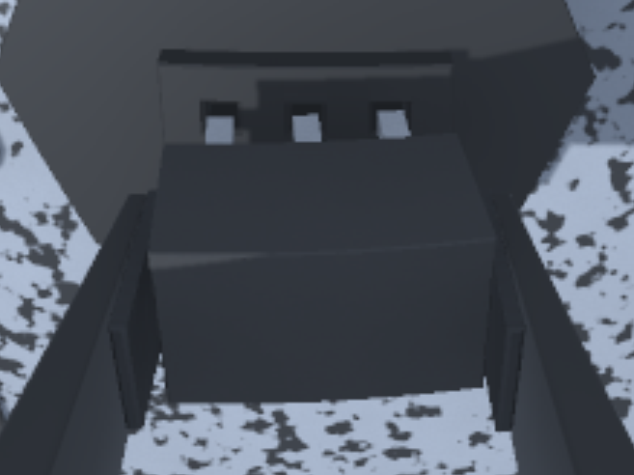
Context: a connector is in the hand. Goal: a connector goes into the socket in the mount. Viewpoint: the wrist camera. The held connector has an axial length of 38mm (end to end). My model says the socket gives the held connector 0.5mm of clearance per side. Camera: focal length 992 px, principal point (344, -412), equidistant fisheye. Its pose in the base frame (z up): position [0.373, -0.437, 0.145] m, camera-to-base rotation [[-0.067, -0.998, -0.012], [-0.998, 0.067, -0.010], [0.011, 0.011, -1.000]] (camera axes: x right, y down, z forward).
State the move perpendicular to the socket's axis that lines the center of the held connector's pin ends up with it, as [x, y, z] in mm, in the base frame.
[0.2, 0.0, 0.0]
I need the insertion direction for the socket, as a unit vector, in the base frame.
[0.00, 0.00, -1.00]
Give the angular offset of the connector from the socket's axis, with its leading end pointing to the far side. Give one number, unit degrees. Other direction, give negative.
0
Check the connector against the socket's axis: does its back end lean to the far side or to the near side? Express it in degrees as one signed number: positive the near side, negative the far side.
0
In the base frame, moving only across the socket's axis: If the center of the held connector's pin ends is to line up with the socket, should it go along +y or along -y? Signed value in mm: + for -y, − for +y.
0
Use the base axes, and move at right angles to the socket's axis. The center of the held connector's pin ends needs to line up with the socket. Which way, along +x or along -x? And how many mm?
0 mm
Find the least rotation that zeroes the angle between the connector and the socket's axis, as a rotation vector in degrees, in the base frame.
[-4, 0, 0]
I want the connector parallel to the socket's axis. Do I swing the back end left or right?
Left
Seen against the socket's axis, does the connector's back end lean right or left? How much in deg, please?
Right, 4 degrees
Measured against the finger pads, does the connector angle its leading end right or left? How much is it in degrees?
Left, 4 degrees
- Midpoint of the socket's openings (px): (306, 153)
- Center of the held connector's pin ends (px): (306, 159)
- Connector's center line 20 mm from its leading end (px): (315, 241)
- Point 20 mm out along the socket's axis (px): (302, 234)
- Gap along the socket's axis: 1 mm
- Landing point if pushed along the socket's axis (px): (306, 155)
